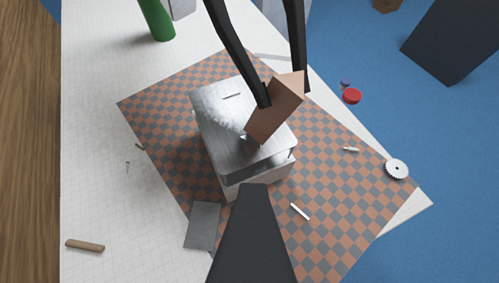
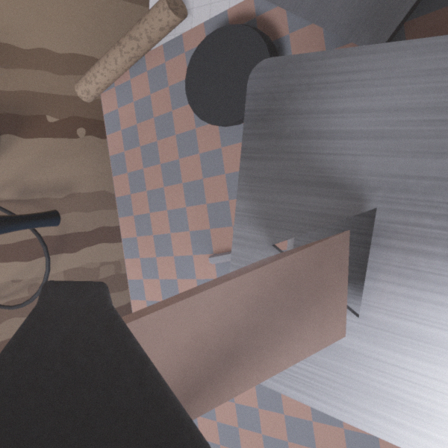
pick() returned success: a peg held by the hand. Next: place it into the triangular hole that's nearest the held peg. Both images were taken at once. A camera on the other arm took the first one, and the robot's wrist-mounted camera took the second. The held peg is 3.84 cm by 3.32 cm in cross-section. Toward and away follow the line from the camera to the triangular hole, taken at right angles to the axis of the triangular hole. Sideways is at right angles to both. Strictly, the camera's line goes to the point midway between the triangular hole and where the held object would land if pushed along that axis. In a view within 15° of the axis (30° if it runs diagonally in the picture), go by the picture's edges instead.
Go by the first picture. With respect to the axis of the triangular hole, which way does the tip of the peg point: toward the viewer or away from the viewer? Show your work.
Tip at (256, 132)
50 mm back along its center line: (268, 116)
If it were straight, that would be at (257, 112)
The difference has a component of 3.0 px toward the viewer
At about 0.61 px/mm, that's 3.0 / 0.61 = 4.9 mm
Its rear end leans asin(4.9 / 50) = 6° that way, so its tip points away from the viewer
Answer: away
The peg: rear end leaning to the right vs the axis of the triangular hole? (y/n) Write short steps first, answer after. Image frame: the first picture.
Tip at (256, 132)
50 mm back along its center line: (268, 116)
If it were straight, that would be at (257, 112)
The difference has a component of 10.8 px to the right
At about 0.76 px/mm, that's 10.8 / 0.76 = 14.2 mm
Its rear end leans asin(14.2 / 50) = 16° that way, so its tip points to the left
Answer: yes
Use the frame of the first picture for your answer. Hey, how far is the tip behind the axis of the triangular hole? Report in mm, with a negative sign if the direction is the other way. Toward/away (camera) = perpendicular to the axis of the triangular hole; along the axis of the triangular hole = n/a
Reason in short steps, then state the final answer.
The first picture: tip at (256, 132), triangular hole at (253, 137)
The second picture: tip at (316, 275), triangular hole at (332, 257)
Let g be the gap along the axis, d the offset away from the first picture's camera, and s the offset to the right in the first picture
s ≈ 4.3 mm
In the first picture it looks 7.1 mm out along the axis: 0.51 g + 0.86 d - 0.01 s = 7.1
In the second picture it looks 6.8 mm out along the axis: 0.41 g - 0.47 d + 0.78 s = 6.8
Solving: g = 10.7 mm, d = 2.0 mm
Answer: 2.0
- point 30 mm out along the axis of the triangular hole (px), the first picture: (253, 126)
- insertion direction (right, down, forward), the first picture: [0.01, 0.49, 0.87]
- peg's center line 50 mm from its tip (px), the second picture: (203, 326)
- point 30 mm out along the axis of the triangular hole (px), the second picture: (290, 271)
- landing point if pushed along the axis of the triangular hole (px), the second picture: (330, 270)
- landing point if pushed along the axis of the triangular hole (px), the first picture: (256, 136)
